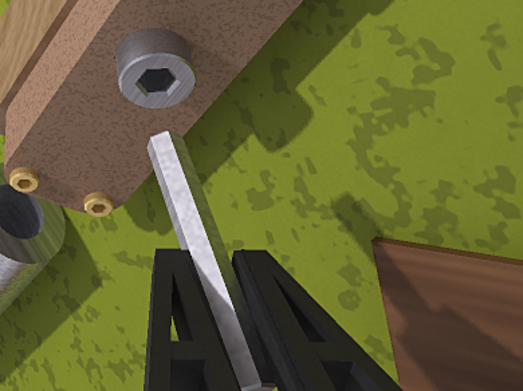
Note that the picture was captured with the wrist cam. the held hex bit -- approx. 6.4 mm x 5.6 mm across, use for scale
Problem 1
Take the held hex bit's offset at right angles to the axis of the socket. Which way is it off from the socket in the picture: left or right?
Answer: Left

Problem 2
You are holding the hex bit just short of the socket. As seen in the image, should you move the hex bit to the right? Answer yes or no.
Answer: Yes

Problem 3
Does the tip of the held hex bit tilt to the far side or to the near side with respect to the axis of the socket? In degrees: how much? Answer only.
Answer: near side, 12°

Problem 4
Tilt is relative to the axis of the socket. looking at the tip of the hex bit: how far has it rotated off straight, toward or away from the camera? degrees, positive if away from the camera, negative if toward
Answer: -12°

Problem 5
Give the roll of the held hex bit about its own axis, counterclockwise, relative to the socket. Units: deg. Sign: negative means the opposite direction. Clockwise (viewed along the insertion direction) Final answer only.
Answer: +21

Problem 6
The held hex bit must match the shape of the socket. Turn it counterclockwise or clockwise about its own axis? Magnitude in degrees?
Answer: clockwise, 21°

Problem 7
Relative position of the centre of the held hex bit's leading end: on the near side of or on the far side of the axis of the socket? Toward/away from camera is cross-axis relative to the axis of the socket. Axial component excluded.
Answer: far side

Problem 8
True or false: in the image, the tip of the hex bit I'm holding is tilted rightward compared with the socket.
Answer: False
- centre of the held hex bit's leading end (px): (163, 139)
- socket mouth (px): (157, 83)
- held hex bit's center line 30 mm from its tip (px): (231, 326)
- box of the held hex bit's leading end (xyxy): [146, 129, 180, 148]
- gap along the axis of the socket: 12.1 mm
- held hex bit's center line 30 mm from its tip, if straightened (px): (196, 311)
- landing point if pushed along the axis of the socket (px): (153, 88)
